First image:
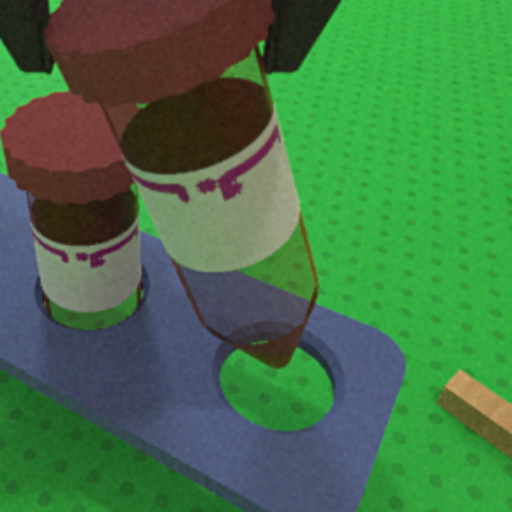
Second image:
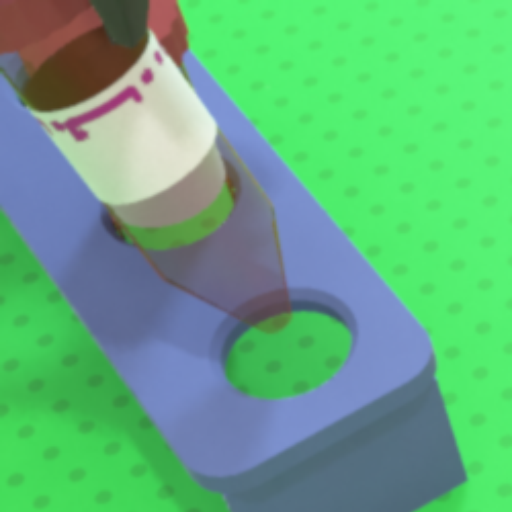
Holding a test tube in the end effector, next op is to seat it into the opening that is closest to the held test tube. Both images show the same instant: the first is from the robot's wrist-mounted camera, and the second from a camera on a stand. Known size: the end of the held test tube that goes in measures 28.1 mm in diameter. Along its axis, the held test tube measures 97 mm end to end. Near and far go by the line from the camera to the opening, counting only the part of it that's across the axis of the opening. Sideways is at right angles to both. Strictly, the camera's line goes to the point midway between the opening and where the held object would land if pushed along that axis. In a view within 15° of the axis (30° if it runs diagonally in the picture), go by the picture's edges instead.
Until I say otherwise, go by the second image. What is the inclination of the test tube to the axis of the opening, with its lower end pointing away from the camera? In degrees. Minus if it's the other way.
-13
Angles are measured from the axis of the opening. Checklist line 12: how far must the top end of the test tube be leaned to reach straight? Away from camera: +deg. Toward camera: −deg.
-13°
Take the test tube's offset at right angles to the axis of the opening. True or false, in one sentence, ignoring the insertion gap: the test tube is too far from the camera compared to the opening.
True, it is too far from the camera.
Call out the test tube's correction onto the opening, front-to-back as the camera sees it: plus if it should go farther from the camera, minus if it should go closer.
-1 mm
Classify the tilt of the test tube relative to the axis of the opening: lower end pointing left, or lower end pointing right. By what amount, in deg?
Right, 13°
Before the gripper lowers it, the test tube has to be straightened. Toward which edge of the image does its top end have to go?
Right
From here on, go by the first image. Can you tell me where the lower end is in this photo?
[278, 356]
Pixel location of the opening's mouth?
[278, 373]
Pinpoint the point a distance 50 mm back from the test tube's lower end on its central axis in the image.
[226, 211]
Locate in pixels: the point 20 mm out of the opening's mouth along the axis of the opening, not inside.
[288, 321]
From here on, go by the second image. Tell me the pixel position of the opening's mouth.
[283, 342]
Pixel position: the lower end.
[277, 322]
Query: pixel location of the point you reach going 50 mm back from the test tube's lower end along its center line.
[150, 150]
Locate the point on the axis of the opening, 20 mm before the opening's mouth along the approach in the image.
[259, 281]
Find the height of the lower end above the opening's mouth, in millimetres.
5 mm
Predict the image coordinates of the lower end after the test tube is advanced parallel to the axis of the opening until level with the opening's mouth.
[283, 338]
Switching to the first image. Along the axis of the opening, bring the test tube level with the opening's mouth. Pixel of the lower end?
[275, 369]
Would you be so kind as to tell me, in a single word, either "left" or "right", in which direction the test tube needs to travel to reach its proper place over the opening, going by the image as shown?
right
